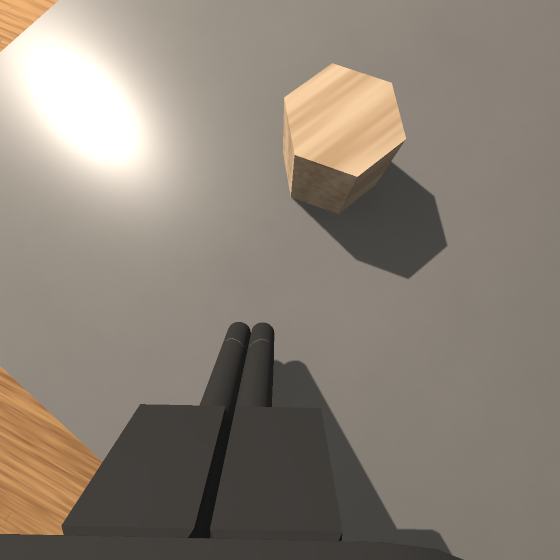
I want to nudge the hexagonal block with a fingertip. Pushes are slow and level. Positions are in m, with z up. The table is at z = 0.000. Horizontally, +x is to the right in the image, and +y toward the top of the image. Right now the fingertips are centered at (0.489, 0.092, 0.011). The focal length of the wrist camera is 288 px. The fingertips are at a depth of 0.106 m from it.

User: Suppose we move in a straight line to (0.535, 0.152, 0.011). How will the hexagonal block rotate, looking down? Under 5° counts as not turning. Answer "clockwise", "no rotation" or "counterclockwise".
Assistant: counterclockwise

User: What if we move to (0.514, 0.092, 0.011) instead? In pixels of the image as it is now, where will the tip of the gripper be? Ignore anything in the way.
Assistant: (317, 345)
